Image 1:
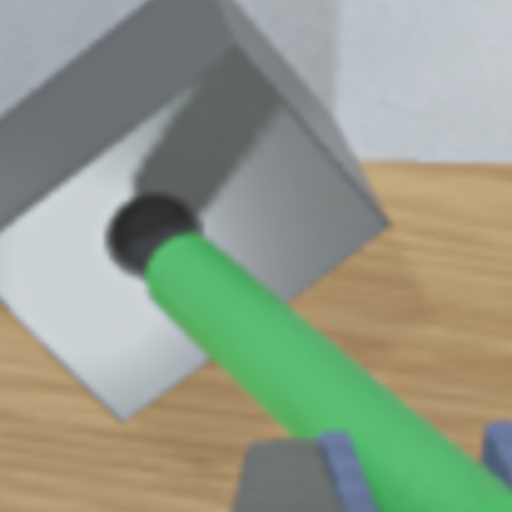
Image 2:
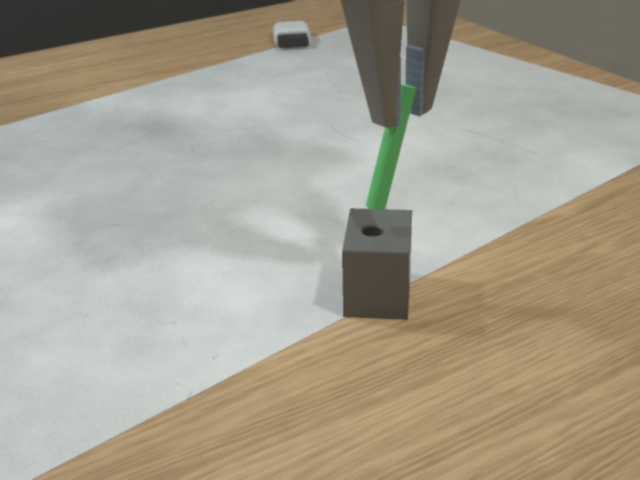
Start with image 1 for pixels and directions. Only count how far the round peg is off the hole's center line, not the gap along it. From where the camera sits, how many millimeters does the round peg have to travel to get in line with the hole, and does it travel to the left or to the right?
2 mm, to the left
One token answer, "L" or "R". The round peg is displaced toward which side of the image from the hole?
R
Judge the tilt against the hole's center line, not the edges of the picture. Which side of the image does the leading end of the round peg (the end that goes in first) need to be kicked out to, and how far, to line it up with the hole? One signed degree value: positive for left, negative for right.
-20°
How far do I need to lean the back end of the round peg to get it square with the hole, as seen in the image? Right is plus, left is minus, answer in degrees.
-20°
